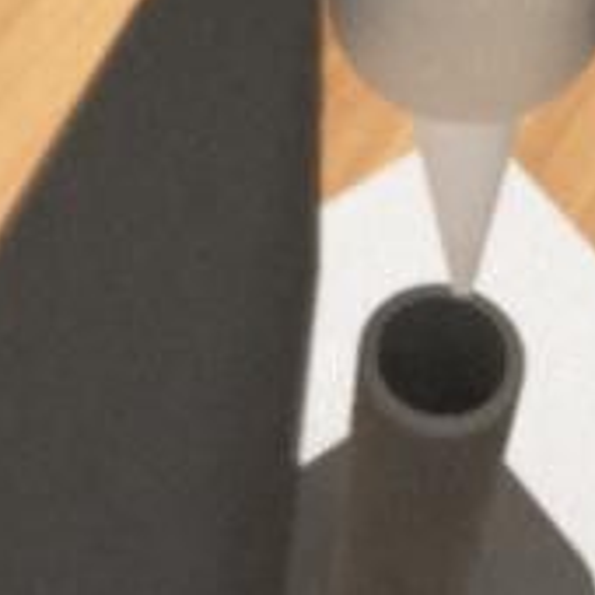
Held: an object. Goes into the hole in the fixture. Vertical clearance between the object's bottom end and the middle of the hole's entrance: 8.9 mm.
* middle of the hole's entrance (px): [441, 355]
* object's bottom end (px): [462, 284]
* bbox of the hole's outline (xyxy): [375, 296, 508, 417]
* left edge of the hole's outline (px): [376, 342]
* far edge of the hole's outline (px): [452, 297]
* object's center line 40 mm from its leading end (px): [466, 59]
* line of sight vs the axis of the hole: 27 deg
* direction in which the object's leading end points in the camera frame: [0.07, 0.48, 0.88]
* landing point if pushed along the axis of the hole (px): [453, 337]
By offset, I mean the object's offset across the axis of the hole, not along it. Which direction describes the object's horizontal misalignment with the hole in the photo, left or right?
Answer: Right
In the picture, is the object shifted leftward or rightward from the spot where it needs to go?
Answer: It's shifted rightward.
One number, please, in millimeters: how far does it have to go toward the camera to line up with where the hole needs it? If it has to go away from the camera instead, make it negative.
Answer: +1.8 mm
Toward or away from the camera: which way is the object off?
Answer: Away from the camera
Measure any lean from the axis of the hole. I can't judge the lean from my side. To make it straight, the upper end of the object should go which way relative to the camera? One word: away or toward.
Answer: away
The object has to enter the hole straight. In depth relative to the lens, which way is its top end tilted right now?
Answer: Toward the lens
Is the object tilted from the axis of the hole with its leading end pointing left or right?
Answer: right
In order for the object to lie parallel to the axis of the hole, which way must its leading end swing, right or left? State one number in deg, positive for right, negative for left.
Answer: -3
